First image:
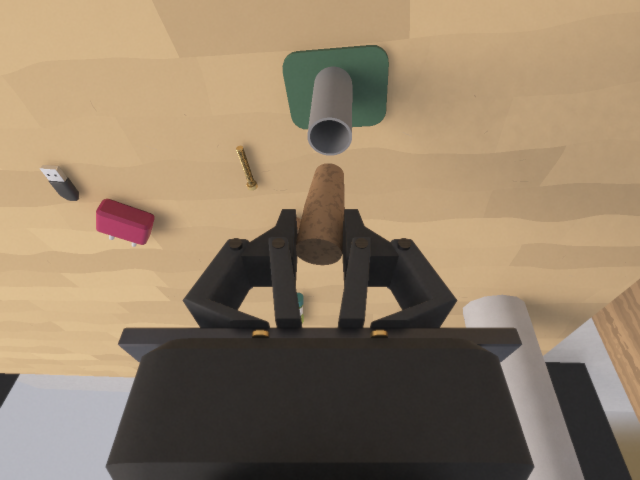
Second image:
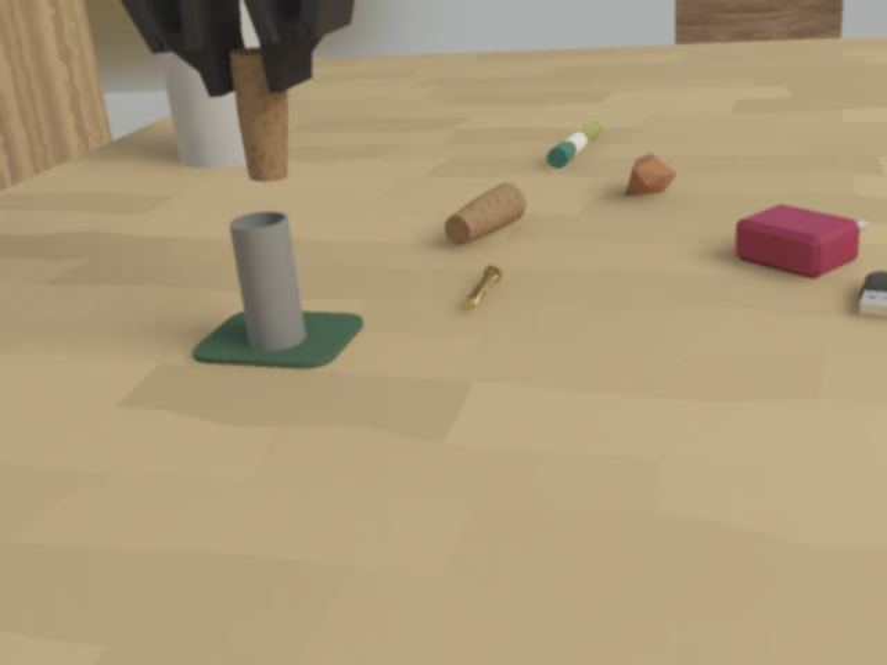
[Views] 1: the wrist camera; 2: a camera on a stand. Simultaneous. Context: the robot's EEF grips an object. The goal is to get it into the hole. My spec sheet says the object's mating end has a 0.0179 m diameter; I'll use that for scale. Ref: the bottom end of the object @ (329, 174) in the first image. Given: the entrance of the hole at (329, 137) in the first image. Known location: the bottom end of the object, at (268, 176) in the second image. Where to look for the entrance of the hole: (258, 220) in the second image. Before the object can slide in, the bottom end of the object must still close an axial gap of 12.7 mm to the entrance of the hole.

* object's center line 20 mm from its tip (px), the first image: (324, 206)
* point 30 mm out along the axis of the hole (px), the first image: (326, 181)
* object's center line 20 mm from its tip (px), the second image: (263, 121)
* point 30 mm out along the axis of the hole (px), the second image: (245, 137)
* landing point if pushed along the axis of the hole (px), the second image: (273, 210)
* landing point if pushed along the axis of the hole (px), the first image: (330, 157)
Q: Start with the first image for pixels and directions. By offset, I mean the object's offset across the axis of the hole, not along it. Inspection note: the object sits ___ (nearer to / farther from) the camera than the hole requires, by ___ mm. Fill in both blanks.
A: Farther from, 11 mm
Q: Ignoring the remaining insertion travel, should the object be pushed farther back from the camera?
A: No.
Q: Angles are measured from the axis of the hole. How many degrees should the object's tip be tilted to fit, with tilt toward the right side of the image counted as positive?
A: -3°
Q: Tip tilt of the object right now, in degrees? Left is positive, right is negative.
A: -3°
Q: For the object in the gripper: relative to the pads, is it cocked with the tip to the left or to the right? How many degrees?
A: right, 7°
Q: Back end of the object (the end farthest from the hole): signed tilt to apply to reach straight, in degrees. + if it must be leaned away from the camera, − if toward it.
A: -2°
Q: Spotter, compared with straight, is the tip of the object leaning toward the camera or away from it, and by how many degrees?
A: Toward the camera, 2°
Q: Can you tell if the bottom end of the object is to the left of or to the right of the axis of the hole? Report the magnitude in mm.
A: right, 1 mm
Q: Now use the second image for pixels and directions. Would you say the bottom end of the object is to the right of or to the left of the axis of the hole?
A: right
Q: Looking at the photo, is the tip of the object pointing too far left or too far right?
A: It's pointing too far left.
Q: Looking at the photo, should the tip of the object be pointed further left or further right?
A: It should be pointed further right.
